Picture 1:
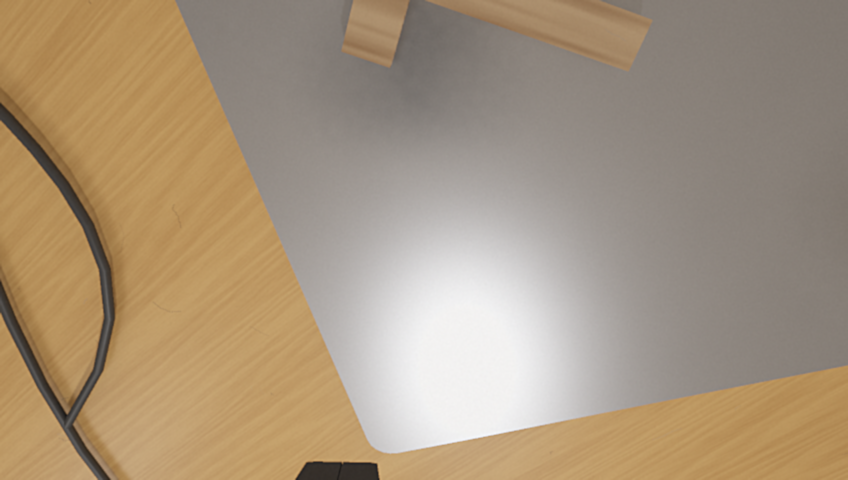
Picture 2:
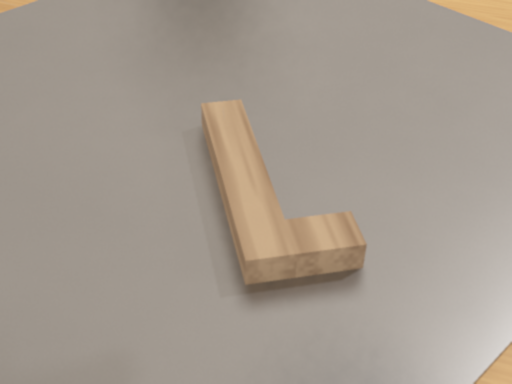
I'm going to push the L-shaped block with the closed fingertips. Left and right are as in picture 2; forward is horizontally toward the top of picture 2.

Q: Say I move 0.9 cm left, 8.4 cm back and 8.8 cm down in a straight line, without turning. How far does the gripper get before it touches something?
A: All the way
